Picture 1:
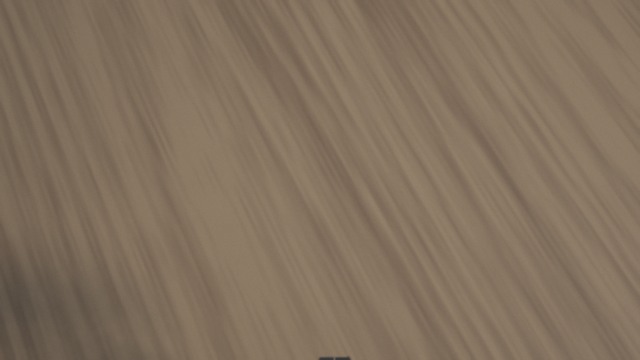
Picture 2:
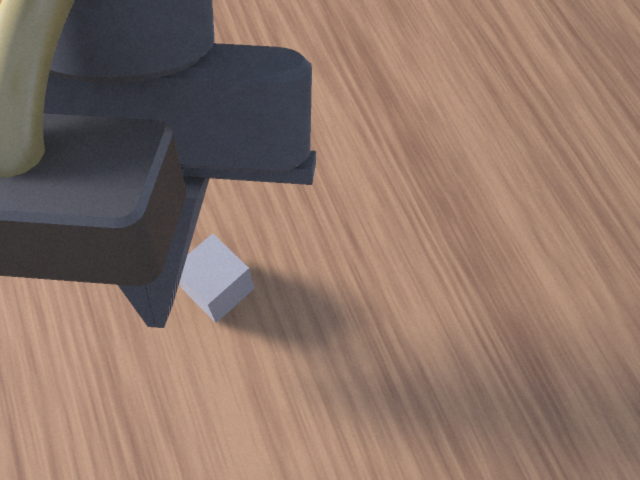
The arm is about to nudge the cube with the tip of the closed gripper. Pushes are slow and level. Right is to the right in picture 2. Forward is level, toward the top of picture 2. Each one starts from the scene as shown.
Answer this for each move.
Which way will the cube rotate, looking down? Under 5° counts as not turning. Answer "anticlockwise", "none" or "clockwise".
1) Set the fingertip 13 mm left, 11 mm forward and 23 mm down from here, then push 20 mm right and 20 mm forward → clockwise
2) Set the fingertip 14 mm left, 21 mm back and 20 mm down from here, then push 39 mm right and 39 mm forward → anticlockwise
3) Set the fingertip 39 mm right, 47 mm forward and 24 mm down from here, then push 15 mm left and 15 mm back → none
